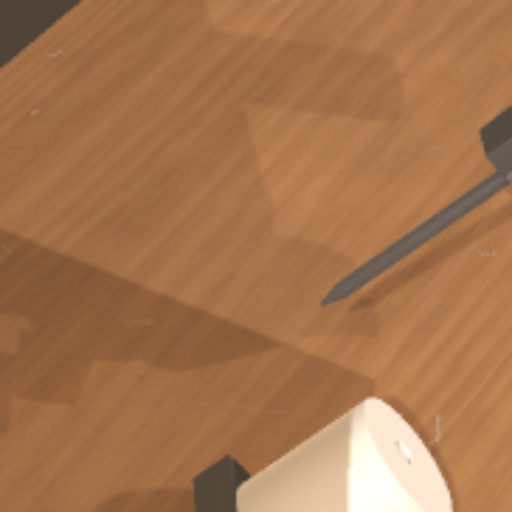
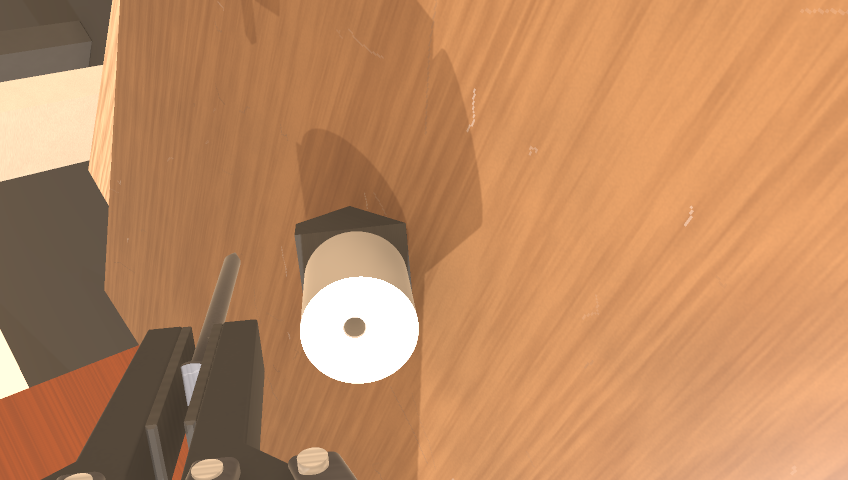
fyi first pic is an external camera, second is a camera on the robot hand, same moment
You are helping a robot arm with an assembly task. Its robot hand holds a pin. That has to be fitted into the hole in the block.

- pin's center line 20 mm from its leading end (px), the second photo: [226, 282]
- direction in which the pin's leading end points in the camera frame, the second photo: [-0.10, -0.34, 0.93]

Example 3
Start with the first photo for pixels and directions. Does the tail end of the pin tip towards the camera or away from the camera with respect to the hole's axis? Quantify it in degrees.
0°
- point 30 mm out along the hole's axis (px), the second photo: [357, 380]
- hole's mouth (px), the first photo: [404, 451]
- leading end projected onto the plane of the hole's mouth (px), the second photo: [235, 251]
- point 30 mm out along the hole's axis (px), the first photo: [507, 382]
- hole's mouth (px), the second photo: [354, 327]
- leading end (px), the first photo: [320, 305]
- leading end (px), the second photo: [234, 253]

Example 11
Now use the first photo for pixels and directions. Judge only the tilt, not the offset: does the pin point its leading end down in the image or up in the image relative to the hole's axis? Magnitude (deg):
0°
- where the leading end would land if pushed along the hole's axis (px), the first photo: [315, 308]

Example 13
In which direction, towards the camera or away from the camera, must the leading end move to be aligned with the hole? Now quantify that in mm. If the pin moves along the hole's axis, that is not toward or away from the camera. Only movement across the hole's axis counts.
6.4 mm towards

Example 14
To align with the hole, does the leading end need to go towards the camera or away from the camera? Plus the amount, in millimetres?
6.4 mm towards

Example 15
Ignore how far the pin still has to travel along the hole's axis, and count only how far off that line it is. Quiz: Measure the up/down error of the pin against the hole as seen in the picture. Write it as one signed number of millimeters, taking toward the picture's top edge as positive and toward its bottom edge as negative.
+39.5 mm

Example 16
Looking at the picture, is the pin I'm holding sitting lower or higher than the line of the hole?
higher

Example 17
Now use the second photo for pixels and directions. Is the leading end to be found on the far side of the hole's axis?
no
